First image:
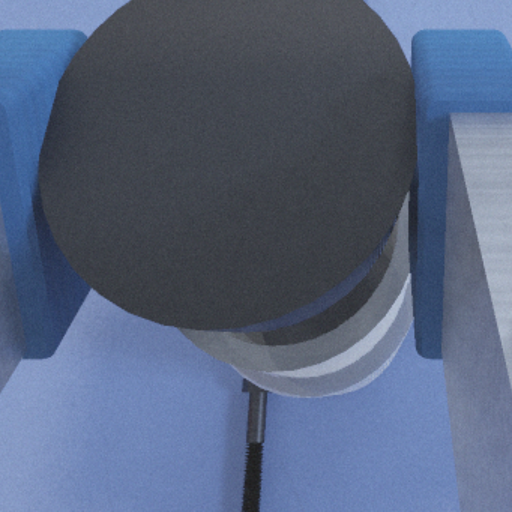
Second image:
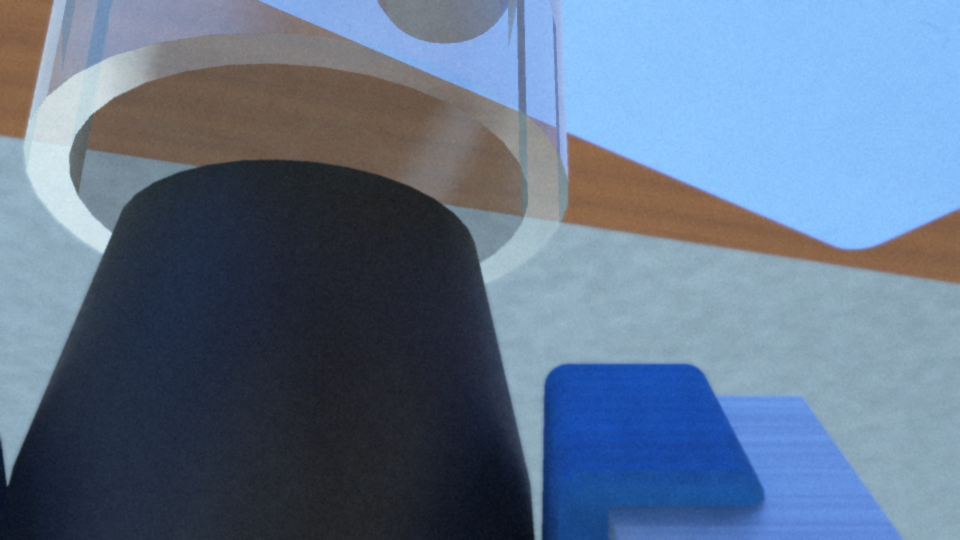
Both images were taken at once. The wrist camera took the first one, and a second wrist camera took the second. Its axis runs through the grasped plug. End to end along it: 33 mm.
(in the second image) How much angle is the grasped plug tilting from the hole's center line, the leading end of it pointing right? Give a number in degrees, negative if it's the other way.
0

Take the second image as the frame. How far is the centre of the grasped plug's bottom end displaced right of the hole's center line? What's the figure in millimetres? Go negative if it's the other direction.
0.0
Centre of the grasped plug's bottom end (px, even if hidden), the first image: [279, 207]
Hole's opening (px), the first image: [283, 214]
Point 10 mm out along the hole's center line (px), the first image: [273, 196]
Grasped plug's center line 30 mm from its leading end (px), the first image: [238, 129]
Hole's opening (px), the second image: [304, 200]
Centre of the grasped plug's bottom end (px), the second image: [300, 253]
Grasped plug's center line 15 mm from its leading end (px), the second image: [282, 471]
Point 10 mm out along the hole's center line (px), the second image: [293, 334]
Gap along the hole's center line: 4.1 mm
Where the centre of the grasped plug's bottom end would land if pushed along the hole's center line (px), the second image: [304, 200]
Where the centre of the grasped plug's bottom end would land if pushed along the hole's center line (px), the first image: [283, 214]
